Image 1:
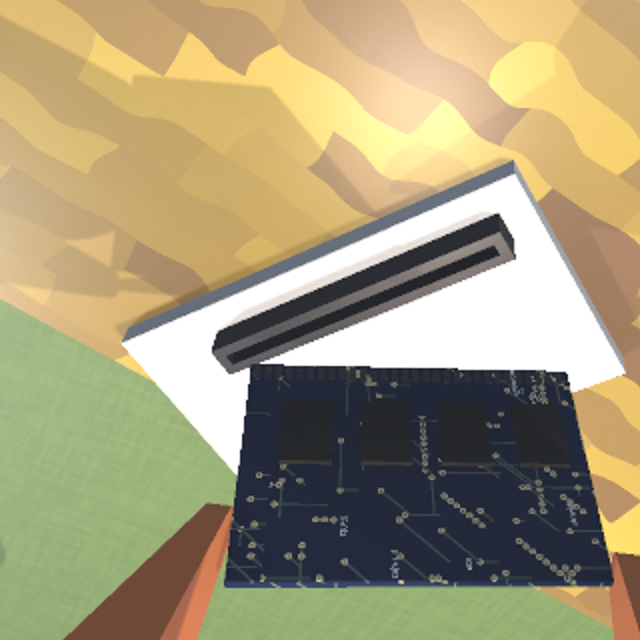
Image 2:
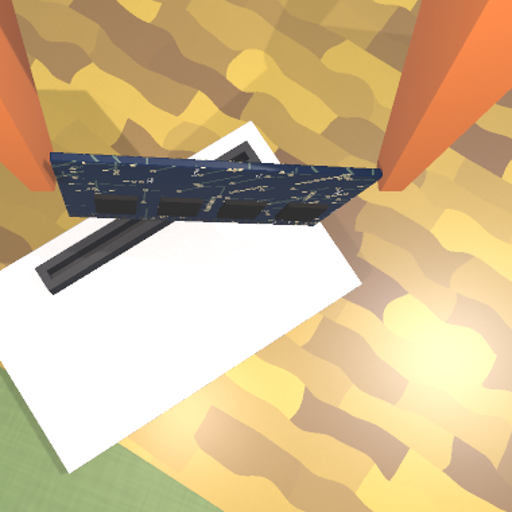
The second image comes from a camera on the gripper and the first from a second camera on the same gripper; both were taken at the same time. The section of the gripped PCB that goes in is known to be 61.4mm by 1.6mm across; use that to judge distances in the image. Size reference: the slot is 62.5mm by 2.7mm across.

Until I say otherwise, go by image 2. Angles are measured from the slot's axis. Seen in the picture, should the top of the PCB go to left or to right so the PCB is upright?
left

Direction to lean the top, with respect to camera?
Away from the camera.

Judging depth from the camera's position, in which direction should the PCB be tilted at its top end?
Away from the camera's position

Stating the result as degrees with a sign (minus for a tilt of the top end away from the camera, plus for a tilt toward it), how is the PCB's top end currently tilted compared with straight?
+4°

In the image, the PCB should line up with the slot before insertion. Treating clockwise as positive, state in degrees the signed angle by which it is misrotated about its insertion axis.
+33°

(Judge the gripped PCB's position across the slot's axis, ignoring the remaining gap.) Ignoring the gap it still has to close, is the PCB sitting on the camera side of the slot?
Yes

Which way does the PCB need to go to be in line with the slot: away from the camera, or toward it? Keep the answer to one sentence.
It needs to go away from the camera.

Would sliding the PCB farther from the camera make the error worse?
No

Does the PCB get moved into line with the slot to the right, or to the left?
left

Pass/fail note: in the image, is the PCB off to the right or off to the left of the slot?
Off to the right

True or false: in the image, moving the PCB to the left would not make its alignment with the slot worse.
True
